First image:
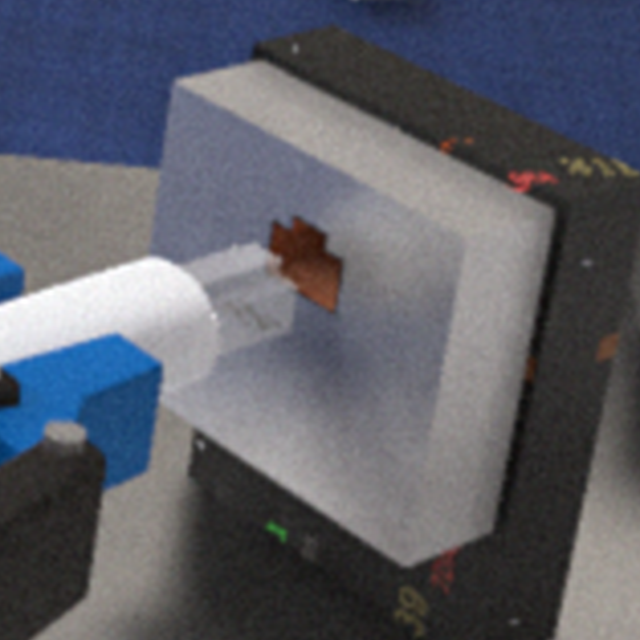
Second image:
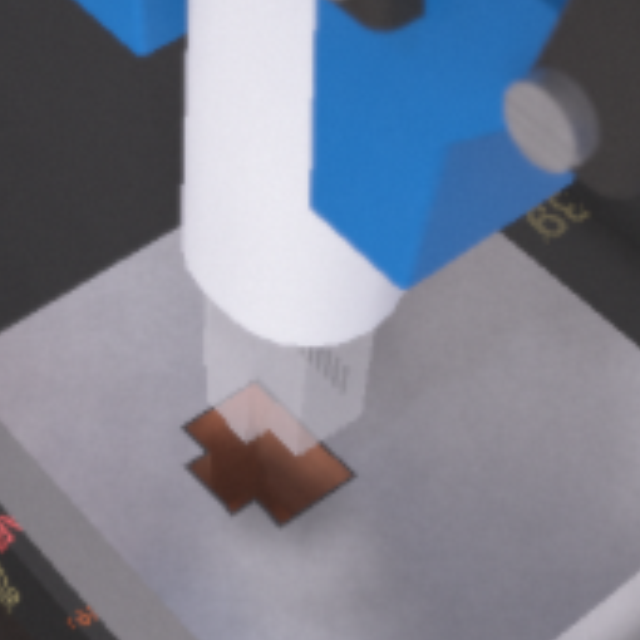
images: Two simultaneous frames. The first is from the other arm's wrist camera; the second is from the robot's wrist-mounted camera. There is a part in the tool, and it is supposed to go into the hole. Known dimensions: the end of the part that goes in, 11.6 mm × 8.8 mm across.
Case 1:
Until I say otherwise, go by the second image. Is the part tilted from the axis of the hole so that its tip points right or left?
Left

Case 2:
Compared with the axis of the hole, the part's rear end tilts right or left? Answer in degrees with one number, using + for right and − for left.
4

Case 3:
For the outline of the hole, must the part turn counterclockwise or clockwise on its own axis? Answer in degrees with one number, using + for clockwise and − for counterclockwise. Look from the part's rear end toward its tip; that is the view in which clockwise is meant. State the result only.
0

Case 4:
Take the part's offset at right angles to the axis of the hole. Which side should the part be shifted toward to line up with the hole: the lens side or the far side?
the lens side

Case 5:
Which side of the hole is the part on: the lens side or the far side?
the far side
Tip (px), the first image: (264, 288)
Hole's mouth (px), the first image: (303, 266)
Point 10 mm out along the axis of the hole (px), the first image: (249, 283)
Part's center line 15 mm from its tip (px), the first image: (176, 317)
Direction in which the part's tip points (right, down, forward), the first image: [0.81, -0.16, 0.56]
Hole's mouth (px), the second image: (267, 451)
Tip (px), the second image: (281, 390)
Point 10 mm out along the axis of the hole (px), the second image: (266, 375)
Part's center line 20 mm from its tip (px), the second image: (297, 215)
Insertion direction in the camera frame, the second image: [0.00, 0.65, 0.76]
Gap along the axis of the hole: 0.007 m
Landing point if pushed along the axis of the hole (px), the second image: (281, 442)
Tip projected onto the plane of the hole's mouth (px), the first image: (302, 276)
